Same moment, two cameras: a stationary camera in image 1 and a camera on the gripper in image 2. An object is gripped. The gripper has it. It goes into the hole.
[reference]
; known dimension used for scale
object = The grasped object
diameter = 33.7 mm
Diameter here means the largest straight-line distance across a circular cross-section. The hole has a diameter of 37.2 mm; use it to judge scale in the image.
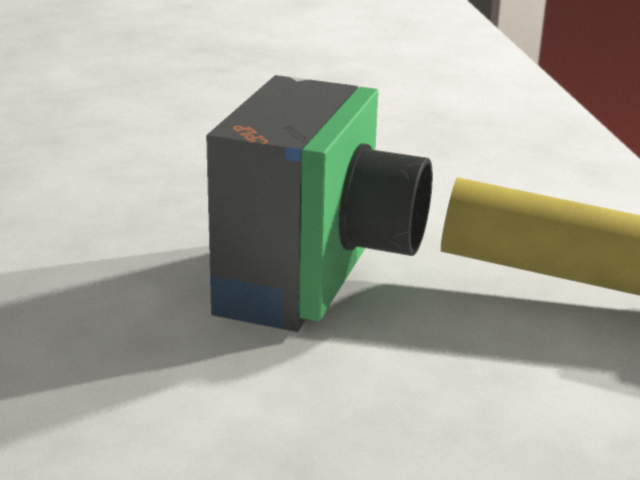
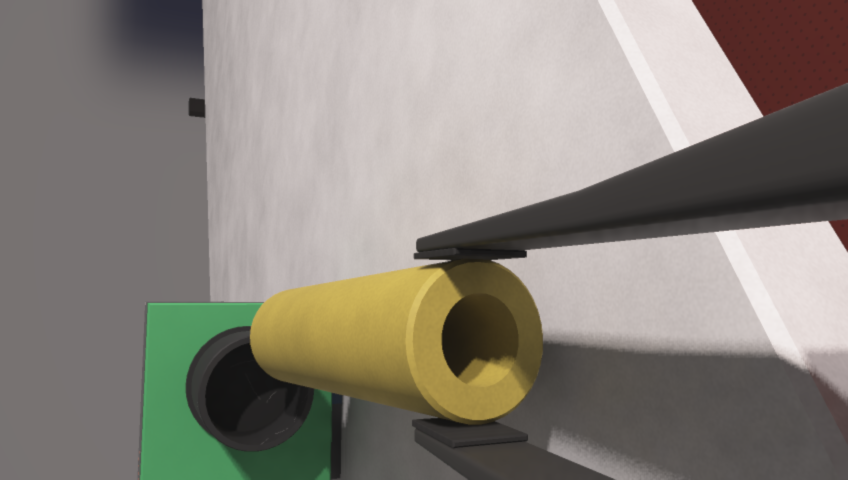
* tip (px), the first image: (449, 214)
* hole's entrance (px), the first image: (421, 207)
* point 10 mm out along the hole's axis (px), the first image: (444, 210)
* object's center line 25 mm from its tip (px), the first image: (505, 226)
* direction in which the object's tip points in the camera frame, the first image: [-0.96, -0.21, 0.19]
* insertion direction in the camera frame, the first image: [-0.95, -0.16, 0.27]
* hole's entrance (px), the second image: (258, 392)
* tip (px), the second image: (296, 335)
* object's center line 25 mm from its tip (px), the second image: (320, 335)
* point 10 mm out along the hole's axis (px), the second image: (263, 396)
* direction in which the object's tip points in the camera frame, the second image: [-0.48, 0.13, 0.87]
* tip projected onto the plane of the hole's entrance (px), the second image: (291, 333)
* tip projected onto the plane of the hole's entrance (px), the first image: (430, 211)
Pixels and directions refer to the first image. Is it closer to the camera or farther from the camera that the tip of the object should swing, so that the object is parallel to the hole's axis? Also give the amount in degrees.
4° farther
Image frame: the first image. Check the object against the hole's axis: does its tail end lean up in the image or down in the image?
down
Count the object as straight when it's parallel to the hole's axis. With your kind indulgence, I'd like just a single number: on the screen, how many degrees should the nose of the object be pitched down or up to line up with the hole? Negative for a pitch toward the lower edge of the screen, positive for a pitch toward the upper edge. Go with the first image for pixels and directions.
-3°
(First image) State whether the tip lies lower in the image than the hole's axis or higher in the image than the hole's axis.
lower
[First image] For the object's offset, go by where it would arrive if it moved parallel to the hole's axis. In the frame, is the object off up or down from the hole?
down
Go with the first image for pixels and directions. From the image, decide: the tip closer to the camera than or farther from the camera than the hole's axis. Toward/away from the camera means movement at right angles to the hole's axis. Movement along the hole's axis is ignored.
farther
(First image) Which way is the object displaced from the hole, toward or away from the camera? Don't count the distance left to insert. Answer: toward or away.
away
